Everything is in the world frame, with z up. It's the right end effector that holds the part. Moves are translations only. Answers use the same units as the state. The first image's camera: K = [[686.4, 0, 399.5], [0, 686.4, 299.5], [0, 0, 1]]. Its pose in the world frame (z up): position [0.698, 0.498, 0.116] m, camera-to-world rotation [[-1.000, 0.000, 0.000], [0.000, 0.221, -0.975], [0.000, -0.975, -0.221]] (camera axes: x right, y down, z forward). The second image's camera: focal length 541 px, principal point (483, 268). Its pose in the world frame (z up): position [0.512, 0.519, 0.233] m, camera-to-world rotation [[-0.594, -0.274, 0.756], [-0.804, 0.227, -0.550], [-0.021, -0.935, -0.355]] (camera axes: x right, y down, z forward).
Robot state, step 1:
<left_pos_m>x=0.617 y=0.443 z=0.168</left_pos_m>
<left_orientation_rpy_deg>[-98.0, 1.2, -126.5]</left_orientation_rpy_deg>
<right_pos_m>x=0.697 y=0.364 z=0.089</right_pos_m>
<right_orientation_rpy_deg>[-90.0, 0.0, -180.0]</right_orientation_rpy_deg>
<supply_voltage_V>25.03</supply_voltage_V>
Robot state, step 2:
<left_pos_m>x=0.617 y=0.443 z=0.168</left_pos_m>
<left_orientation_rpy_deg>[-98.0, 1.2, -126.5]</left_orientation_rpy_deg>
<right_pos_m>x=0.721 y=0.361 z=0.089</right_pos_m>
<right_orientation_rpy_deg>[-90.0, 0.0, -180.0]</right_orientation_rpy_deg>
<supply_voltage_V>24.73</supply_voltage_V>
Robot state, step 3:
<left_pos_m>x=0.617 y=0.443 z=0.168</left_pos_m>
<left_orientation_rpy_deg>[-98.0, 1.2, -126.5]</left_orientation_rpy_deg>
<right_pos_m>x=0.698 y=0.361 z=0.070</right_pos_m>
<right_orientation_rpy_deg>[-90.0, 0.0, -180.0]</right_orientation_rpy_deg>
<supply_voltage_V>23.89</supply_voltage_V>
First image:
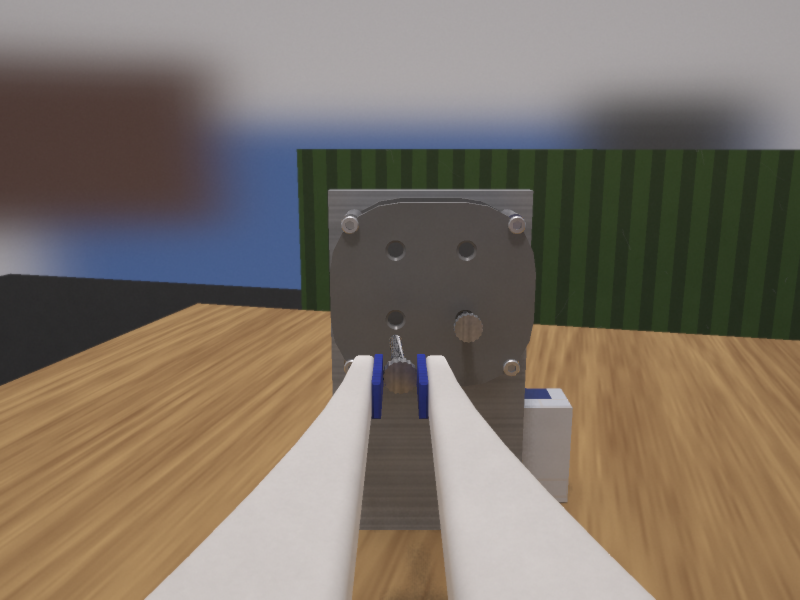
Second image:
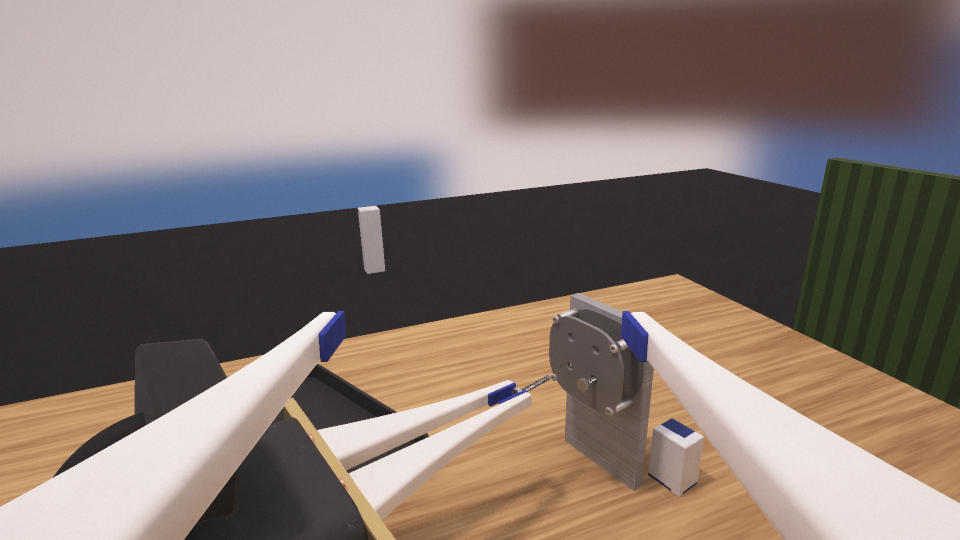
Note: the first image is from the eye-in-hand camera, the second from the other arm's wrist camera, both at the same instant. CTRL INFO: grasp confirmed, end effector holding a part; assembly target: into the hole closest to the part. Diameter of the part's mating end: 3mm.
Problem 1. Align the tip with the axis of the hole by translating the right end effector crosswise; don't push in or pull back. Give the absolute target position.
x=0.698 y=0.361 z=0.071
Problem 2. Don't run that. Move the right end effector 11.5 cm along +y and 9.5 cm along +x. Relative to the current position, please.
x=0.095 y=0.115 z=0.000
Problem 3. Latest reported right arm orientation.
[-90.0, 0.0, -180.0]
